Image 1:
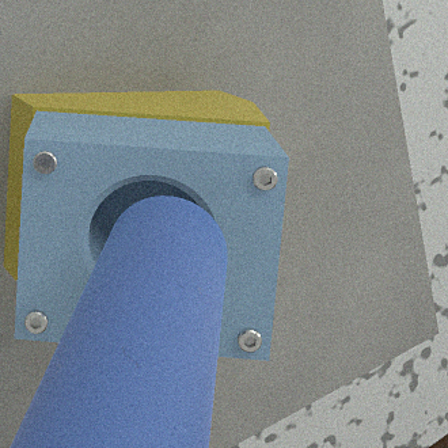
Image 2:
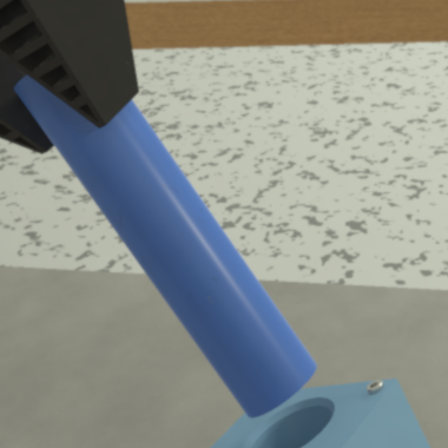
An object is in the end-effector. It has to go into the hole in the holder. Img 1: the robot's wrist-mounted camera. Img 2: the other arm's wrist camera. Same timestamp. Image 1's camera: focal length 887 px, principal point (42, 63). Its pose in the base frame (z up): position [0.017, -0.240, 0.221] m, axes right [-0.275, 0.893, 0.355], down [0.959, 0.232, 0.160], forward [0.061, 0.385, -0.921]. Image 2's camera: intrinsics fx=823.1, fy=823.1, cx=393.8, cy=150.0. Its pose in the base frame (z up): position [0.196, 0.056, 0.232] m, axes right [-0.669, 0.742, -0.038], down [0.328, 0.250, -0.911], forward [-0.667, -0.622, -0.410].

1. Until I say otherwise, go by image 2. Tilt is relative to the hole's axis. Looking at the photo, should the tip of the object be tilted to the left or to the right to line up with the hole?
To the left.

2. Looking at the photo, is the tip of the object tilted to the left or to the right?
To the right.

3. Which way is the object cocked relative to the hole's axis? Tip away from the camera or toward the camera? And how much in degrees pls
toward, 6 degrees

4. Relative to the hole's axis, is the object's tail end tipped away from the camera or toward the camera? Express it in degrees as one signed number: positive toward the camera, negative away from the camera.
-6

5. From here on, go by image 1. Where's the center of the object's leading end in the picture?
(167, 252)

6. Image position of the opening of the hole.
(149, 241)

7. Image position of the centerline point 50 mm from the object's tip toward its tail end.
(138, 355)

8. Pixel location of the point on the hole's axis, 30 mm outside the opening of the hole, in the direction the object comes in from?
(154, 289)

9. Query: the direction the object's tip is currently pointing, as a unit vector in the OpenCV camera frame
[0.24, -0.17, 0.96]

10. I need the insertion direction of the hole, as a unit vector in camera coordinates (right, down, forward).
[0.08, -0.15, 0.99]

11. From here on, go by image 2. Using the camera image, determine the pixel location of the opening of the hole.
(288, 429)

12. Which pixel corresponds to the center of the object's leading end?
(282, 389)

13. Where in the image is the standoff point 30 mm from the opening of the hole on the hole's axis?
(248, 353)

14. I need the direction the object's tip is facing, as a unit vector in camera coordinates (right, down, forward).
[0.55, 0.83, 0.11]

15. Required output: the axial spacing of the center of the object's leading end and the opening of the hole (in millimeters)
13.8 mm

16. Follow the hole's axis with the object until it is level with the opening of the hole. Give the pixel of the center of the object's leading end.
(300, 423)

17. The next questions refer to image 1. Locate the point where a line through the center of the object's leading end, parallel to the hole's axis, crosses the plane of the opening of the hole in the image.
(164, 232)

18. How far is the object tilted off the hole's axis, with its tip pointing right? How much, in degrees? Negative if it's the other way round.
9

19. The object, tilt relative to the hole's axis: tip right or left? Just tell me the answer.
right
